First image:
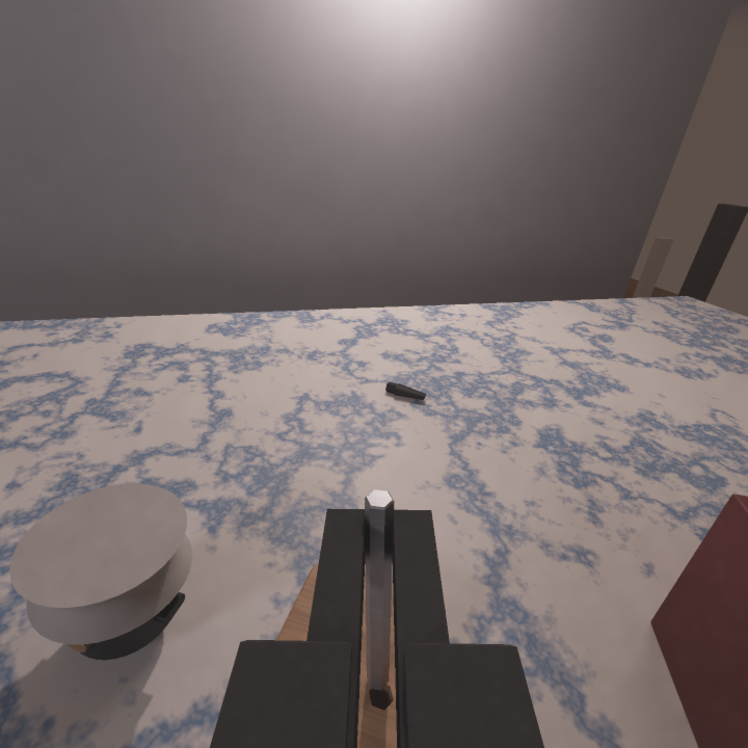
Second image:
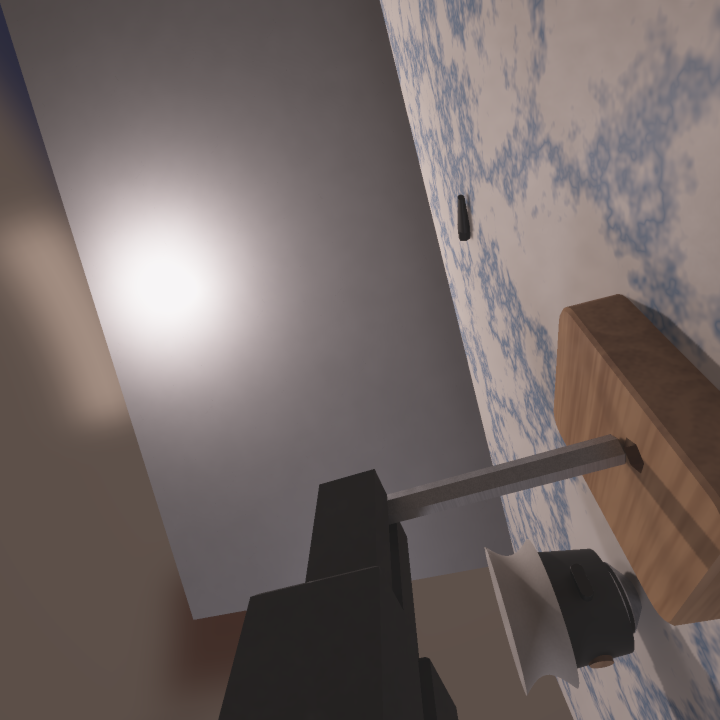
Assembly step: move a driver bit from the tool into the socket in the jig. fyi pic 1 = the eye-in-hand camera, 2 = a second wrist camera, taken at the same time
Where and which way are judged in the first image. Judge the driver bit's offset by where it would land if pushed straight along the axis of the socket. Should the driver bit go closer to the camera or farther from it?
Closer
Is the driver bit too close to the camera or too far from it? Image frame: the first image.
Too far
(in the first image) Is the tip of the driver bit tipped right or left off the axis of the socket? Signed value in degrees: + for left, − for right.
-5
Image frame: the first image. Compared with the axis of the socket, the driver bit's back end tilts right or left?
Left
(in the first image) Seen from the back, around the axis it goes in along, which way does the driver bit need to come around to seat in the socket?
Clockwise
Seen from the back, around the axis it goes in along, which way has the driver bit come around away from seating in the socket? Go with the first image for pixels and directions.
Counterclockwise
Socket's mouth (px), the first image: (381, 695)
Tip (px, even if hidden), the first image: (377, 679)
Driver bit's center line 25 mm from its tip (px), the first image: (378, 633)
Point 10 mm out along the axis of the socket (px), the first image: (384, 678)
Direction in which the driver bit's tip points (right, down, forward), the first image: [0.00, 0.89, 0.46]
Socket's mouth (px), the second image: (633, 455)
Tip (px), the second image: (619, 448)
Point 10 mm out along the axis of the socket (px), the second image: (589, 464)
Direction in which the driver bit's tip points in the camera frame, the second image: [0.93, -0.31, -0.18]
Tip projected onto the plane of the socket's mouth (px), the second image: (623, 447)
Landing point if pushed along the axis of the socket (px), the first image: (377, 680)
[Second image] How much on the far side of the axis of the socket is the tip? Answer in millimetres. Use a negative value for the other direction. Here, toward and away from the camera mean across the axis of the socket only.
+3.9
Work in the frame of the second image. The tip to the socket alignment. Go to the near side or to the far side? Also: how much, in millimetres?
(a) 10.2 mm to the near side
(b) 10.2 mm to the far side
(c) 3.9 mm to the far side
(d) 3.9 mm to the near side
d
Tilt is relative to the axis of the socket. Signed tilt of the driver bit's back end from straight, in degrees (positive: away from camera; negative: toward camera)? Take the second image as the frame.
+4°
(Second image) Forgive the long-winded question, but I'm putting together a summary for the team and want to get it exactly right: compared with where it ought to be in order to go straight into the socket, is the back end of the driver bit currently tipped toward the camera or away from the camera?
Away
